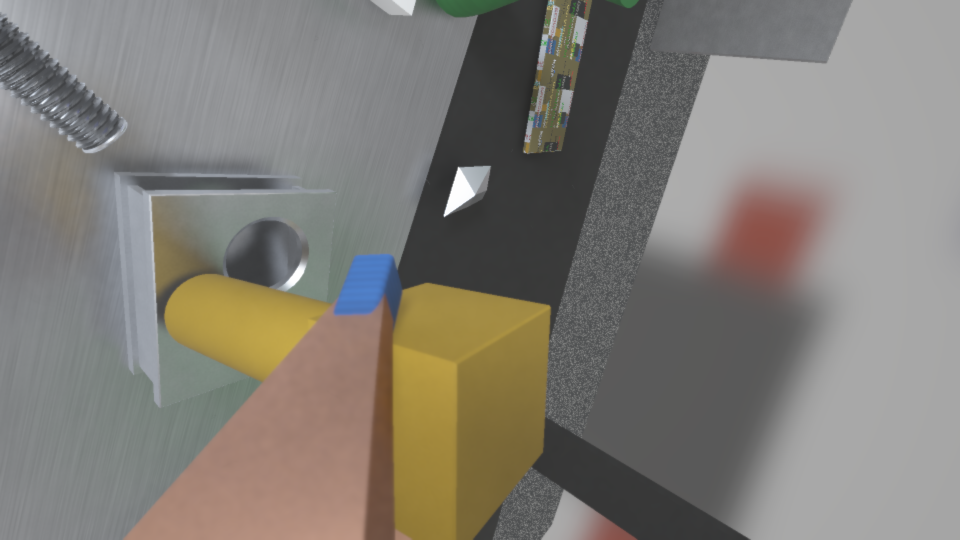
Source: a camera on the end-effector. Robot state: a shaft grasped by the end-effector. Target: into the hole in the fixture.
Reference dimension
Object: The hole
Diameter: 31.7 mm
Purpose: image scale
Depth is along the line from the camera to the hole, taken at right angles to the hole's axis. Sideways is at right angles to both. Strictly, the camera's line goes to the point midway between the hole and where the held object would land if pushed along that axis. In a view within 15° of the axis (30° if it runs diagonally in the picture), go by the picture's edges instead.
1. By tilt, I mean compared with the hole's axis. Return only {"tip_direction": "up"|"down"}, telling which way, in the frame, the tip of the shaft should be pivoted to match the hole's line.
{"tip_direction": "up"}

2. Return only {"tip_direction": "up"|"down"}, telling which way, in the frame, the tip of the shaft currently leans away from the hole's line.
{"tip_direction": "down"}

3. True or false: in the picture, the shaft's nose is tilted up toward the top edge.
False

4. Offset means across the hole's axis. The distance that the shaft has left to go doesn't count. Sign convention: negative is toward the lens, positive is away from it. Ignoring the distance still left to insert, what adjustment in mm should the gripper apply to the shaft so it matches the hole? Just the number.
7.0

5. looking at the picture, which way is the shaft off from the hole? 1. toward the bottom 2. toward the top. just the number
1

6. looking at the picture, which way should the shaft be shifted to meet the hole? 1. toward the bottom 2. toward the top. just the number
2
